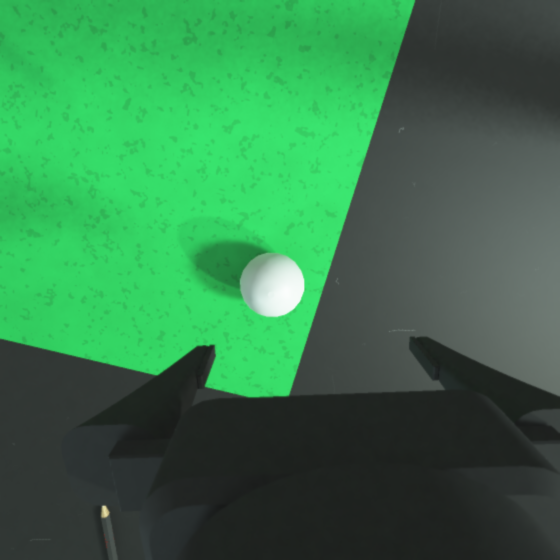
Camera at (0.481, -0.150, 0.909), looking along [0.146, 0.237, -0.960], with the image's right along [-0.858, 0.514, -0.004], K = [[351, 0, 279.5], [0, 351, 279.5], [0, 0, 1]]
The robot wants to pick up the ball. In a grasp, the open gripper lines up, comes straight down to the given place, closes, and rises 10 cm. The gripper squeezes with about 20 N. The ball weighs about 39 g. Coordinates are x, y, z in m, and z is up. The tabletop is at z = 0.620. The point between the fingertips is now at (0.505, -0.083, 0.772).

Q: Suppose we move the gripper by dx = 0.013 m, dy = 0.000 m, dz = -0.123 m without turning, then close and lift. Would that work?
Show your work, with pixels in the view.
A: Open fingertips: (230, 283) and (338, 279)
Their height above the table: 0.030 m
Way in: clear.
The fingers overlap it by 0.020 m from their tips.
Width at the pads: 0.048 m
Once gripped, the pads press on it about 10° from head-on.
Weight: about 39 g
Center of mass: (272, 284), 0.004 m horizontally from the middle of where it's gripped
The pads can hold that.
Answer: Yes.

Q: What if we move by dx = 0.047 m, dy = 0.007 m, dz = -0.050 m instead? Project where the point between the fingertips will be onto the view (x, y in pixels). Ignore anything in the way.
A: (240, 353)

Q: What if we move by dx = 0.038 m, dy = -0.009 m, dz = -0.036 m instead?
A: (236, 334)

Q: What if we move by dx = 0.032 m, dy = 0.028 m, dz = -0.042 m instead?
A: (282, 377)

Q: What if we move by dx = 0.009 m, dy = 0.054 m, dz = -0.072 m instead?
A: (331, 365)
